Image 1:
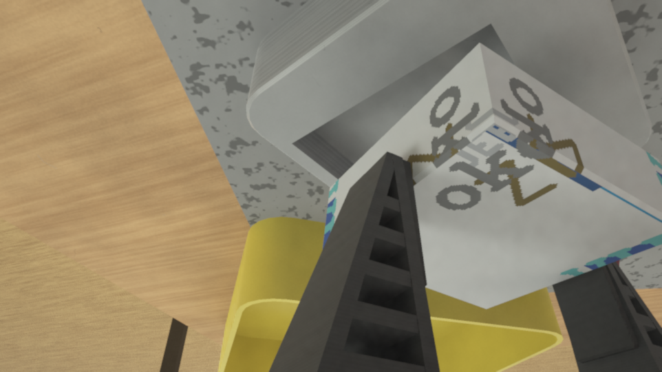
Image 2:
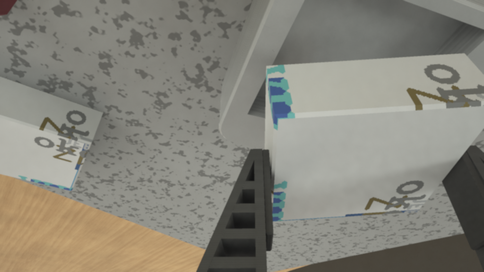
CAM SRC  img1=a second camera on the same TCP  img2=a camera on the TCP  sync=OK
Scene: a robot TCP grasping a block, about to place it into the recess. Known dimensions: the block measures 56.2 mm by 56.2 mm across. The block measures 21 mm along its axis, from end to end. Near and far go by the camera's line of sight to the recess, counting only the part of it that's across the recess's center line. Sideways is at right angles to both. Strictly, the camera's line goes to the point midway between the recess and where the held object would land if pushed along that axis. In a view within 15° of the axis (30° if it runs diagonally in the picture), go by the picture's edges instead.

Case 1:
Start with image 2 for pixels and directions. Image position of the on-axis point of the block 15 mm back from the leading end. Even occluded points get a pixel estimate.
x=356, y=159
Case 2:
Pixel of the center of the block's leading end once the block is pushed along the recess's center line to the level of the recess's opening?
x=338, y=99
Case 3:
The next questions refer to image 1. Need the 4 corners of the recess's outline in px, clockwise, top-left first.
x=291, y=143, x=490, y=23, x=573, y=163, x=403, y=230
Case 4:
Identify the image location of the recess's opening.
x=435, y=153
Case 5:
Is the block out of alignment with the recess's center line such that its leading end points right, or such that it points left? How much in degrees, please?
5° right
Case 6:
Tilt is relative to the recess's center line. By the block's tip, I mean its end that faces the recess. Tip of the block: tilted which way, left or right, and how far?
5° to the right
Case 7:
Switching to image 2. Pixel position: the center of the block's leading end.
x=344, y=125
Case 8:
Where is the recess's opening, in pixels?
x=353, y=78
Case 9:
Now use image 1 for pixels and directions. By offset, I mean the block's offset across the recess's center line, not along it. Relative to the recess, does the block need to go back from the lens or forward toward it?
Back from the lens, 3.9 mm.
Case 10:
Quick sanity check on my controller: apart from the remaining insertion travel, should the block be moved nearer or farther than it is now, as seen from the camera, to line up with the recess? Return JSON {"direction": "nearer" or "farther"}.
{"direction": "farther"}
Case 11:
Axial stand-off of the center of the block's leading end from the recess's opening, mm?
12.7 mm
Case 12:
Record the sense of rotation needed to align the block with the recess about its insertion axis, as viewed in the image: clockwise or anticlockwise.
clockwise
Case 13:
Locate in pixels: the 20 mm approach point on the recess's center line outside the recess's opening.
x=446, y=210
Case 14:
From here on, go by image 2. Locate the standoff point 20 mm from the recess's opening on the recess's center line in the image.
x=366, y=122
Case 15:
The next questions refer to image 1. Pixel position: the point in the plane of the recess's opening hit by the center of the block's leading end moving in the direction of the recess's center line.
x=469, y=136
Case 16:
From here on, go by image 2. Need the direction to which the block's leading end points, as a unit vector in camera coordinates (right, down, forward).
[-0.05, -0.75, 0.66]
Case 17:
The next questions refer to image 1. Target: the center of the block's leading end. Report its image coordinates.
x=478, y=172
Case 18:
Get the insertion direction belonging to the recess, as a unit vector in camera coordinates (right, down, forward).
[0.01, -0.79, 0.62]
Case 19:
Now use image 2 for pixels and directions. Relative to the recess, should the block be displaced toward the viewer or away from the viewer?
Toward the viewer
